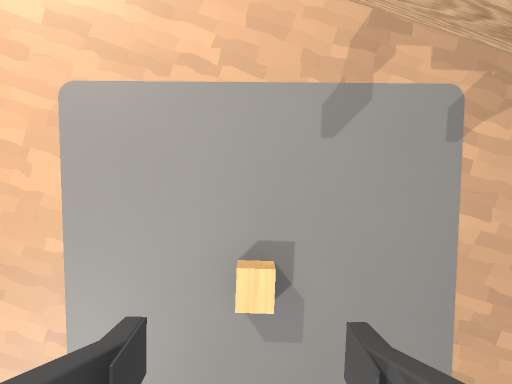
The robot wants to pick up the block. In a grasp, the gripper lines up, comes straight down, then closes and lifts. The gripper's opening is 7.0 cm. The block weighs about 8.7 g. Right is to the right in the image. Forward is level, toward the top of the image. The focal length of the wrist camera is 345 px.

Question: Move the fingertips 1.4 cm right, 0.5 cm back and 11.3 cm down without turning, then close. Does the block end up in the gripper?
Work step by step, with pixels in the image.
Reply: Open fingertips: (217, 267) and (320, 269)
Their height above the table: 0.7 cm
Way in: clear.
The fingers overlap it by 1.2 cm from their tips.
Width at the pads: 2.5 cm
Once gripped, the pads press on it head-on.
Weight: about 8.7 g
Center of mass: (255, 286), 1.0 cm horizontally from the middle of where it's gripped
The pads can hold that.
Answer: Yes.
